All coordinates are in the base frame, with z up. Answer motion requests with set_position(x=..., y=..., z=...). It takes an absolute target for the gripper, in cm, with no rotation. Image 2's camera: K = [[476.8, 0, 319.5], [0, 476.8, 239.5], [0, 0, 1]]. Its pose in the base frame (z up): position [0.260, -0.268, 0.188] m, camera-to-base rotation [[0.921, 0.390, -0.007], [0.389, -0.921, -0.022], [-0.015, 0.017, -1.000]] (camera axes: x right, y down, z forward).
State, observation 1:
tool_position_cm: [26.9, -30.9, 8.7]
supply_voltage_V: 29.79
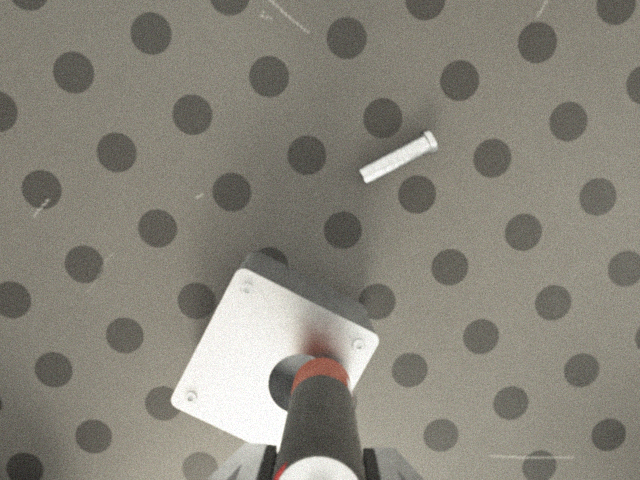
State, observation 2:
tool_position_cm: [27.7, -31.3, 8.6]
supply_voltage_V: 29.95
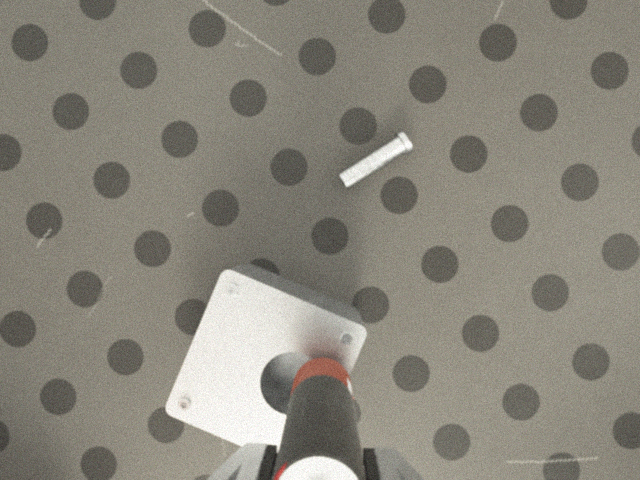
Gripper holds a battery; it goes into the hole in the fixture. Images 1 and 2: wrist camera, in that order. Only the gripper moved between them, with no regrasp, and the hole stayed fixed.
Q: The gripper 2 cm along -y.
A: set_position(x=27.7, y=-33.3, z=8.6)

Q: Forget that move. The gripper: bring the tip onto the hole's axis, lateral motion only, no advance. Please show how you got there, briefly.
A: Now at [27.7, -31.3, 8.6]
Move by [-0.9, -0.4, 0.0]
x: 27.7 - 0.9 = 26.8
y: -31.3 - 0.4 = -31.7
z: 8.6 + 0.0 = 8.6
Answer: set_position(x=26.8, y=-31.7, z=8.6)

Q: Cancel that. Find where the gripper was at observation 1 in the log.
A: [26.9, -30.9, 8.7]

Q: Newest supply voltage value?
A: 29.95 V
